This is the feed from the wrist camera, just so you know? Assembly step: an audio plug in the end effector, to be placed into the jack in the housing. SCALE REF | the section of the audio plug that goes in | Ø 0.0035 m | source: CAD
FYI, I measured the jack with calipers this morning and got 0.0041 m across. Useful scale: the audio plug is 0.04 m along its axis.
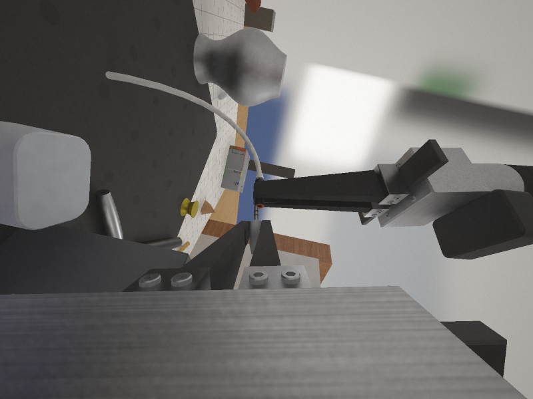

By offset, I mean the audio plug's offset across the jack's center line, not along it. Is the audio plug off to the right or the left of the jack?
It's off to the left.
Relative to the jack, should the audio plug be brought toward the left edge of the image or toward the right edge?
It should be brought toward the right edge.
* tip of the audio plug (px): [256, 206]
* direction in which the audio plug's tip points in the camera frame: [-0.02, -0.88, 0.48]
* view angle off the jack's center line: 63 degrees
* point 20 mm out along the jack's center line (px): [259, 229]
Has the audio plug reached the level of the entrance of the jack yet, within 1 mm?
yes
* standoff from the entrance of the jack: 0.2 mm
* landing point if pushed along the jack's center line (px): [256, 206]
